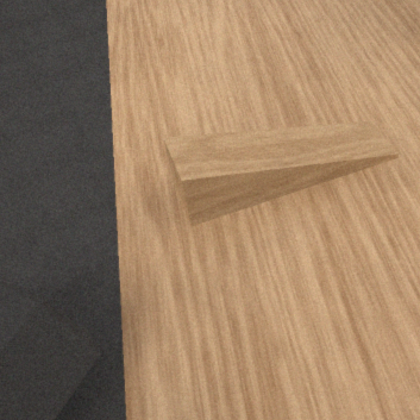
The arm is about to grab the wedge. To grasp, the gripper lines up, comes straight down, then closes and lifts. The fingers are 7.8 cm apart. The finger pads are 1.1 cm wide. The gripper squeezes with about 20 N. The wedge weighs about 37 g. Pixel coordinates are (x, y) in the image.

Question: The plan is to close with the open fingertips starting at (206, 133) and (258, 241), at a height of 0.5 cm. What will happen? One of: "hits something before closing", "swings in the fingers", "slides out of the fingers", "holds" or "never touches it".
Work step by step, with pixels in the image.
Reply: Way in: clear.
The fingers overlap it by 2.3 cm from their tips.
Width at the pads: 2.8 cm
Once gripped, the pads press on it head-on.
Weight: about 37 g
Center of mass: (259, 165), 1.6 cm horizontally from the middle of where it's gripped
The pads can hold that.
Answer: holds
